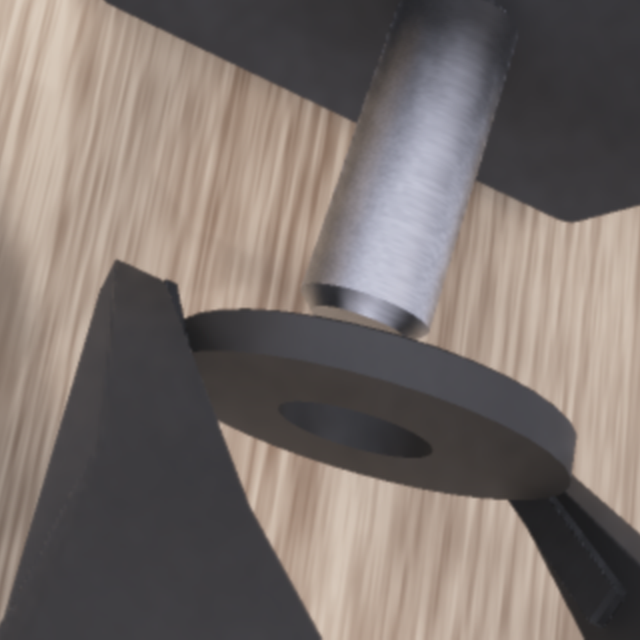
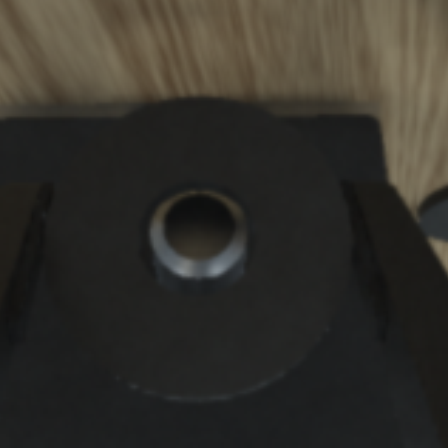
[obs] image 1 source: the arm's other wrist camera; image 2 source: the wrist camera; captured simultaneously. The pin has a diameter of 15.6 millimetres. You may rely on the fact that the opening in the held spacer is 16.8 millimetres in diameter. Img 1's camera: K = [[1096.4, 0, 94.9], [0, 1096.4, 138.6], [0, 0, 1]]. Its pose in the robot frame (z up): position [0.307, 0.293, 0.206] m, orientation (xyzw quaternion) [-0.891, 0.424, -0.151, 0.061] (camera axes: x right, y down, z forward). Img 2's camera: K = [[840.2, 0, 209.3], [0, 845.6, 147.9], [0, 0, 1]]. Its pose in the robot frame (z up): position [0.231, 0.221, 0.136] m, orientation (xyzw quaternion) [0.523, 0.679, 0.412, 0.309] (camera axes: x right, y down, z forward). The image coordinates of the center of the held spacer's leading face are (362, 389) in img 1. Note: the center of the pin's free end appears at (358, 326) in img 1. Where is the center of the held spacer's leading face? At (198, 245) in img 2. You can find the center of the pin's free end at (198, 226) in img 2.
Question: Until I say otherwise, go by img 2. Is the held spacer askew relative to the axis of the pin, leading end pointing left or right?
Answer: right
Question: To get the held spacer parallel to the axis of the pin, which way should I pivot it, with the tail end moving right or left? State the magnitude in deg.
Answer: right, 2 degrees
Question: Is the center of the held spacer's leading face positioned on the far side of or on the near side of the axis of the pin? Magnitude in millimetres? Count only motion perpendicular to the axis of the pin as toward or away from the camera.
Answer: near side, 6 mm
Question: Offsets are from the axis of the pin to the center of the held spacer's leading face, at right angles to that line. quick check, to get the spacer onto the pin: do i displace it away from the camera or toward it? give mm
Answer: away from the camera, 6 mm
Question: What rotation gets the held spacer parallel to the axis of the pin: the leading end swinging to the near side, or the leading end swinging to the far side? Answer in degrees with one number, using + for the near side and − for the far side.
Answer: 6
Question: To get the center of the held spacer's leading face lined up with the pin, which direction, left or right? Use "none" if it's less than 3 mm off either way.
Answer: none
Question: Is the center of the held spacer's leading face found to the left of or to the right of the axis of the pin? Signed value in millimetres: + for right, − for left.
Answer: 0
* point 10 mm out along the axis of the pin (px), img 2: (198, 200)
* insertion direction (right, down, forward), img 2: [0.00, 0.47, 0.88]
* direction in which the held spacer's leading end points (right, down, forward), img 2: [0.03, 0.37, 0.93]
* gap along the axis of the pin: 8 mm
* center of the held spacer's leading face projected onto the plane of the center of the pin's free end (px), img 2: (198, 264)
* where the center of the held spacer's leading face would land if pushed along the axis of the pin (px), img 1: (384, 322)
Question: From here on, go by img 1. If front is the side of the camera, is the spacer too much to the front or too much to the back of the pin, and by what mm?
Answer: Too much to the front, 6 mm.
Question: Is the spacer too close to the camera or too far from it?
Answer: Too close
